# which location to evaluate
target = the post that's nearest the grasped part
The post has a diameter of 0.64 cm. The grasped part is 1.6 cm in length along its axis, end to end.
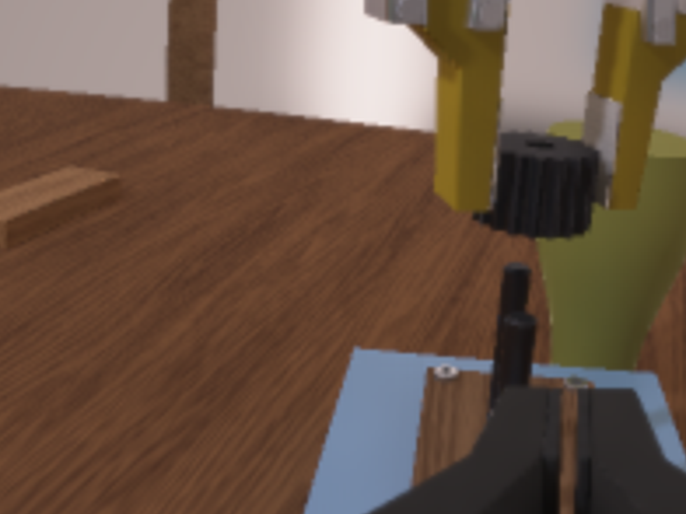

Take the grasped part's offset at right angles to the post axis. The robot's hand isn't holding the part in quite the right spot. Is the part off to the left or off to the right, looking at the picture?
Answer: It's off to the right.

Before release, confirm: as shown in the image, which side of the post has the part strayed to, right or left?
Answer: Right

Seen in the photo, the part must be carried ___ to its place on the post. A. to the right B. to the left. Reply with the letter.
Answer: B
